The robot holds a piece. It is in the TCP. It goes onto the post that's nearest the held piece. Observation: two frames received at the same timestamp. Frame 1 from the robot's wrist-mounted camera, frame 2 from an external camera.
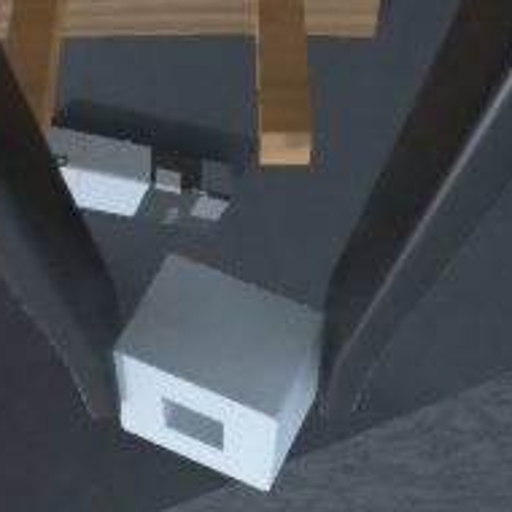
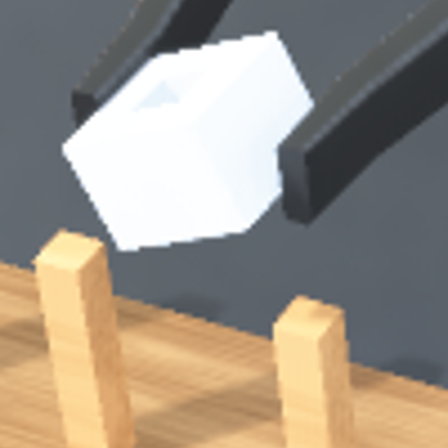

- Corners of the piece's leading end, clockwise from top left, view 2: [206, 158], [333, 135], [247, 231], [117, 252]
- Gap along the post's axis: 29.7 mm
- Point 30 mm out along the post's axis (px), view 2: [291, 172]
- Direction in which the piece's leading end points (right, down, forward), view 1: [0.43, -0.80, 0.42]
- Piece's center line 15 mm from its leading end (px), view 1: [204, 403]
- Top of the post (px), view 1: [285, 149]
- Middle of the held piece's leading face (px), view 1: [246, 327]
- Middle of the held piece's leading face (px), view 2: [226, 193]
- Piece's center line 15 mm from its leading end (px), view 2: [182, 112]
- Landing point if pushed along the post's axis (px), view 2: [245, 338]
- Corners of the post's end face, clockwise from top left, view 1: [261, 133], [312, 133], [308, 164], [260, 164]

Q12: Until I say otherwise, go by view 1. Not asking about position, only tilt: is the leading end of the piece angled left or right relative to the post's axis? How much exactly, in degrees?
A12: Right, 25°

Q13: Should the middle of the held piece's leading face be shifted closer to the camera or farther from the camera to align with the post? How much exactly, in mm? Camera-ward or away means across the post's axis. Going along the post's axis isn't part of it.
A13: Closer, 7.8 mm

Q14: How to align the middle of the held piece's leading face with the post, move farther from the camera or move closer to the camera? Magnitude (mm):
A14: Closer, 7.8 mm

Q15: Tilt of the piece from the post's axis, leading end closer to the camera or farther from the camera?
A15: Farther

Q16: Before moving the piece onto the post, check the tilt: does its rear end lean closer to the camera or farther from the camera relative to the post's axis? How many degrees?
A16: Closer, 3°
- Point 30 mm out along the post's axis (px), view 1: [291, 302]
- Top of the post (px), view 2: [307, 318]

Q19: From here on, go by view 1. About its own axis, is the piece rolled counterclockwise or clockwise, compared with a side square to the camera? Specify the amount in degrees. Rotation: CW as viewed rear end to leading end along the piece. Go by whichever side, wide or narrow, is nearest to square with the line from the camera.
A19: Counterclockwise, 13°
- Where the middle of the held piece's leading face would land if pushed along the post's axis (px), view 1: [244, 178]

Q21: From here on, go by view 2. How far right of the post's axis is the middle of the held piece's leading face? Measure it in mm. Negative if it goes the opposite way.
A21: -10.2

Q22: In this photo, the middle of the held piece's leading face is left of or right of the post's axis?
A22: Left
